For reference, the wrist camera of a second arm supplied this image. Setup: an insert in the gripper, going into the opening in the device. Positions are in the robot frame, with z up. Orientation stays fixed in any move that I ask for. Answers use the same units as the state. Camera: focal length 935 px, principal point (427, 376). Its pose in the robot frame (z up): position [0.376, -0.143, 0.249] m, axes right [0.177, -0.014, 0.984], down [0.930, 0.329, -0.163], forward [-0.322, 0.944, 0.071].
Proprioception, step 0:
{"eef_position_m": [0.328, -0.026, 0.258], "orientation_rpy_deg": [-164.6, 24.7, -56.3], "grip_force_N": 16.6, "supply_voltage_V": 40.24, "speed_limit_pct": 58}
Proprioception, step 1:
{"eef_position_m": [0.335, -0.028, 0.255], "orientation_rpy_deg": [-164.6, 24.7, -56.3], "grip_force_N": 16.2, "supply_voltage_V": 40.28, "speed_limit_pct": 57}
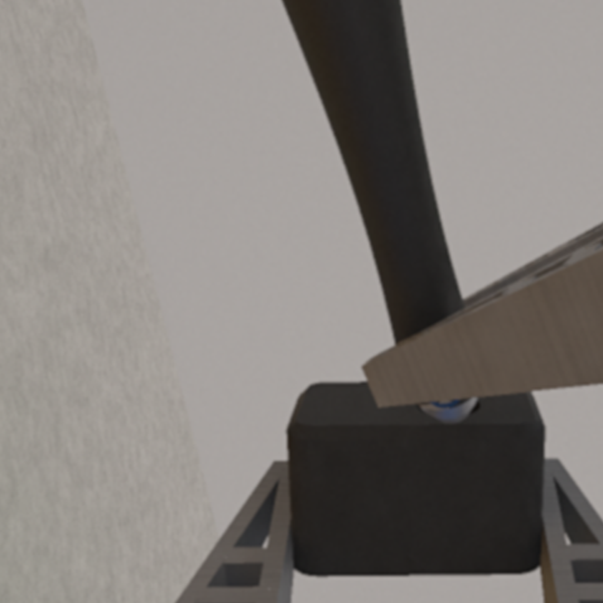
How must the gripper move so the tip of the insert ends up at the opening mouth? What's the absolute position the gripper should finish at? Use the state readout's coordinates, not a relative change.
[0.330, -0.015, 0.256]

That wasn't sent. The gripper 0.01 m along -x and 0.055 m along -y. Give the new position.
[0.325, -0.083, 0.255]

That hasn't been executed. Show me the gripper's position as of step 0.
[0.328, -0.026, 0.258]

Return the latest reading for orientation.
[-164.6, 24.7, -56.3]
